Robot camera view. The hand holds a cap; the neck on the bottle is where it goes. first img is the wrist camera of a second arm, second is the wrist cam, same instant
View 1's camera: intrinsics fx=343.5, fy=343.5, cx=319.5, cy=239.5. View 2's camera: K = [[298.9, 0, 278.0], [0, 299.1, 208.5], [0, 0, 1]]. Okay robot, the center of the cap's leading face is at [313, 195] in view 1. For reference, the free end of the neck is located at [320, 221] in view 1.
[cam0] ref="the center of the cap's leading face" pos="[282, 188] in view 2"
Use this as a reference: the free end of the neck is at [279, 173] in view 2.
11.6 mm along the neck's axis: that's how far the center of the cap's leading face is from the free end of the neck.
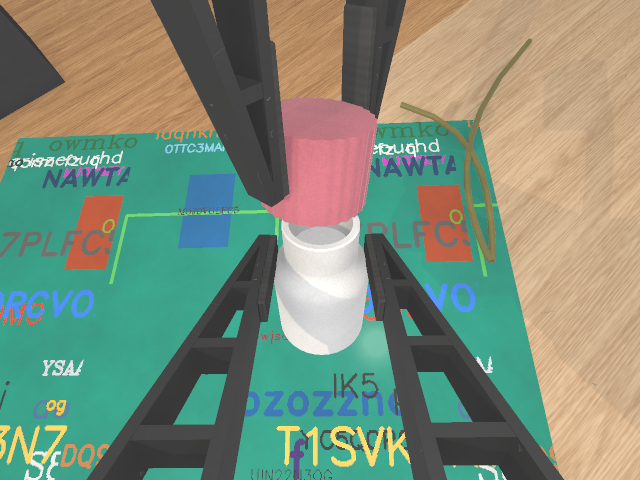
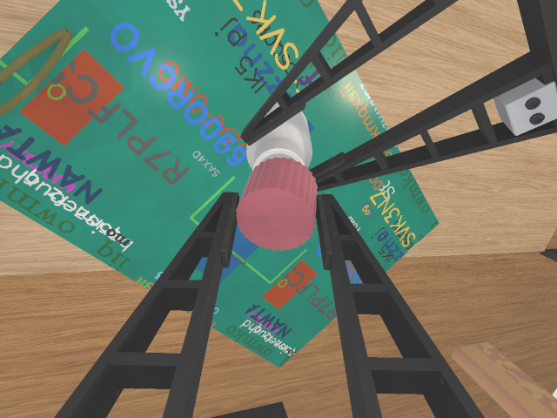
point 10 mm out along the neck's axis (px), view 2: [278, 183]
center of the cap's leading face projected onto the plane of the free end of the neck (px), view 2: [282, 176]
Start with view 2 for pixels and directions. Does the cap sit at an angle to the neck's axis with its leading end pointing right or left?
right
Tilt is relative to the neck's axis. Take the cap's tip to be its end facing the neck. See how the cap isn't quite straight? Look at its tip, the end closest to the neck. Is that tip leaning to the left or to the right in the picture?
Right
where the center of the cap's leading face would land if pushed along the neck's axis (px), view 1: [313, 222]
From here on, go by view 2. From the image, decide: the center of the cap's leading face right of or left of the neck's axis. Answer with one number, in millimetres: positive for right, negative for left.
1.7
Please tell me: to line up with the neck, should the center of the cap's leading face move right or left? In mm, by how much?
left, 1.7 mm
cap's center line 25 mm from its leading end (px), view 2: [275, 220]
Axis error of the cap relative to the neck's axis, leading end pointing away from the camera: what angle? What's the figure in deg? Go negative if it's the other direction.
-1
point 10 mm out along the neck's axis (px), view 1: [320, 199]
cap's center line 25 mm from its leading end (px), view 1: [316, 119]
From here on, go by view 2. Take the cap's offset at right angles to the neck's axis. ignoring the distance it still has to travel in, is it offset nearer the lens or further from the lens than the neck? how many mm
further from the lens, 1.8 mm
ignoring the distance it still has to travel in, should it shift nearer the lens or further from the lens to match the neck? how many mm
nearer the lens, 1.8 mm
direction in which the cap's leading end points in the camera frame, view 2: [0.13, -0.60, 0.79]
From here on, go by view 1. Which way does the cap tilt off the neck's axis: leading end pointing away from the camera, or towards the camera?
towards
